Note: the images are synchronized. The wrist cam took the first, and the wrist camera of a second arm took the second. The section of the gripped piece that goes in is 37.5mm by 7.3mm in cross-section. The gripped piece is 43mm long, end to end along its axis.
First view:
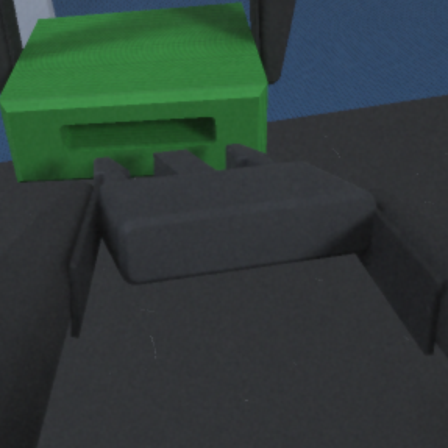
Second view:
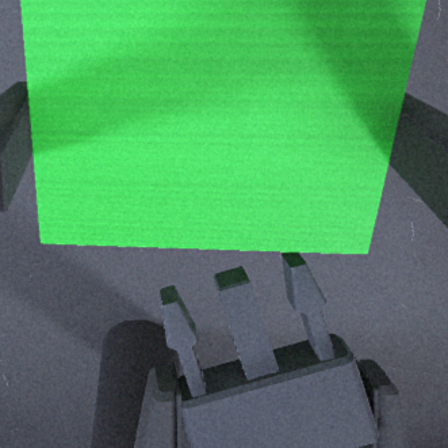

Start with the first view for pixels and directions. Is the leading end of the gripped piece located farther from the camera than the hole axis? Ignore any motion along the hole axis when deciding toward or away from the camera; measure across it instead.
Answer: No
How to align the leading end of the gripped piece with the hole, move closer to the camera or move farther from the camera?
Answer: Farther
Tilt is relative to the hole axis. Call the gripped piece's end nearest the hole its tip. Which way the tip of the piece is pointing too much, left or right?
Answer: It points too much to the left.
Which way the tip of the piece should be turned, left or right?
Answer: It should be turned to the right.
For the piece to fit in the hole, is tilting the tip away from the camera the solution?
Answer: No
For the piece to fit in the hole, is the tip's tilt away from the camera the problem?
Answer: Yes
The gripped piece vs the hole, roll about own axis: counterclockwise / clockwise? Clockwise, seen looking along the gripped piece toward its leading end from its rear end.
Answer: Clockwise
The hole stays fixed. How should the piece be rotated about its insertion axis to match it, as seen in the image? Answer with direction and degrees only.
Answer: counterclockwise 5 degrees
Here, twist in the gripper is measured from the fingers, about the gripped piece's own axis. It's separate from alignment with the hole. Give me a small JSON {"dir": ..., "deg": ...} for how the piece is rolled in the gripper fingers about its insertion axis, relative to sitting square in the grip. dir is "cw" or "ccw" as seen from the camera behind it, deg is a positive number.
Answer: {"dir": "ccw", "deg": 3}
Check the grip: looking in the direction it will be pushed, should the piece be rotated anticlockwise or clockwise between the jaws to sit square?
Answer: It should be rotated clockwise between the jaws.
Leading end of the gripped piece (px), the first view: (169, 166)
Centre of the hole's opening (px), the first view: (137, 134)
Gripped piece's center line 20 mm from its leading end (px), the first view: (201, 193)
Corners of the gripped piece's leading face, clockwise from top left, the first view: (93, 158), (241, 142), (241, 174), (95, 191)
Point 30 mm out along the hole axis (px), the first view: (131, 214)
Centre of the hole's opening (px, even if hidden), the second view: (199, 219)
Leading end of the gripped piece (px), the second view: (230, 276)
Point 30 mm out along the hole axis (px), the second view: (192, 316)
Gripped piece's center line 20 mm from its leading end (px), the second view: (256, 357)
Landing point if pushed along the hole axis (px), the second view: (235, 224)
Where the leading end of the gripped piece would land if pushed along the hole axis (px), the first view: (169, 129)
